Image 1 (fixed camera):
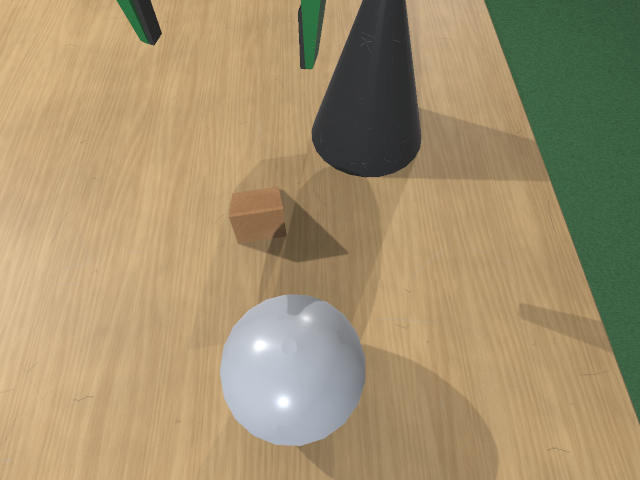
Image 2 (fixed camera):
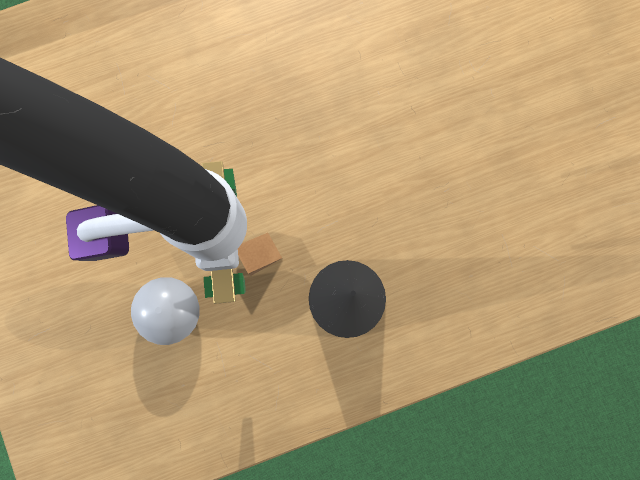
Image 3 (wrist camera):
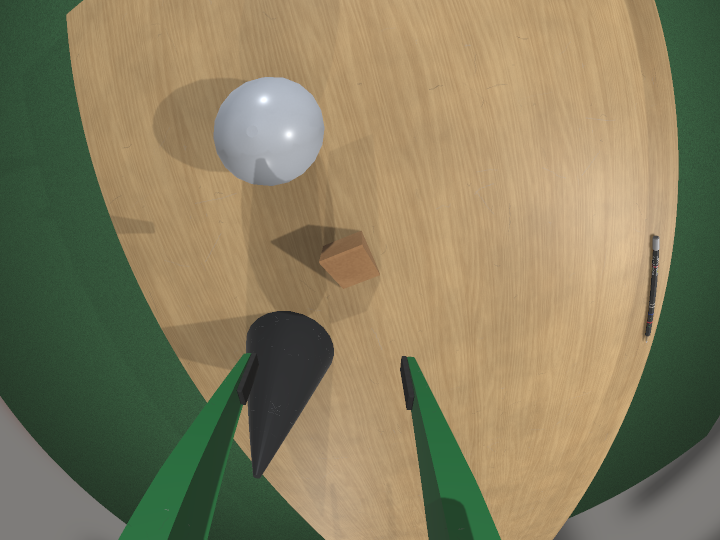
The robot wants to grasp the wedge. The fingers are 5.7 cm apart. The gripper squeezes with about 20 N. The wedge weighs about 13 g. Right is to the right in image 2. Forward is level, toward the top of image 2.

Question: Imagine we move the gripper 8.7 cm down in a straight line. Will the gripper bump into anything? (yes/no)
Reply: no
